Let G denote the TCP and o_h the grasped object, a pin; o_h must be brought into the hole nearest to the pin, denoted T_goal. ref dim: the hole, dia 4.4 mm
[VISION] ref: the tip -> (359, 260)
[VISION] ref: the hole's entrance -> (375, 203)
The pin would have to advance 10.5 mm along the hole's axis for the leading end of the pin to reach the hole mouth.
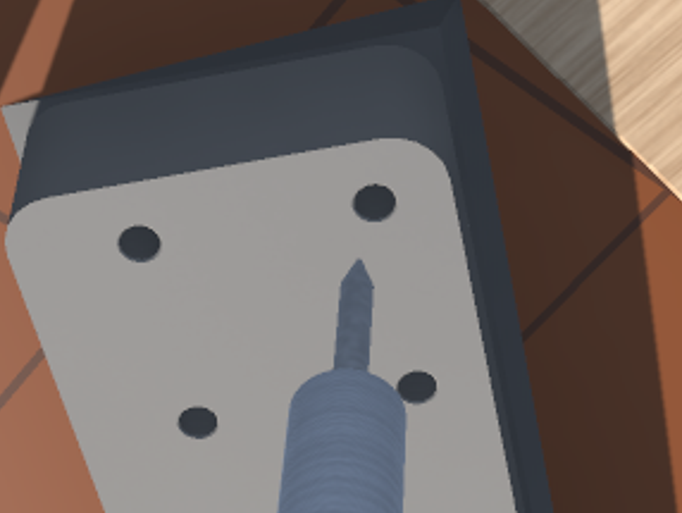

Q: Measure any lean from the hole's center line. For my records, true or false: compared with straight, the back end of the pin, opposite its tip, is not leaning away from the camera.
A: True

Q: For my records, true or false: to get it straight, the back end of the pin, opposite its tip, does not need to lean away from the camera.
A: False

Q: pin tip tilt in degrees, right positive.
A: 3

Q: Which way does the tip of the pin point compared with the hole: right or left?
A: Right

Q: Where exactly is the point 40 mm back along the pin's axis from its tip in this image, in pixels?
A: (340, 512)

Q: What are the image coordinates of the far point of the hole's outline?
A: (375, 220)

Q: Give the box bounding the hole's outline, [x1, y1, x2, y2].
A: [354, 185, 396, 220]

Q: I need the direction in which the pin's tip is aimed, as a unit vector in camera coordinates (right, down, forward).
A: [0.05, -0.60, 0.80]

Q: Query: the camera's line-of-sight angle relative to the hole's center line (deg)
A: 34°

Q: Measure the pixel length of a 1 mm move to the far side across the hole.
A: 7.9

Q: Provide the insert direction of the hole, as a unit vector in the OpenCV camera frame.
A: [0.00, -0.65, 0.76]

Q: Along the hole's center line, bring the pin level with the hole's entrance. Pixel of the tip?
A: (357, 201)
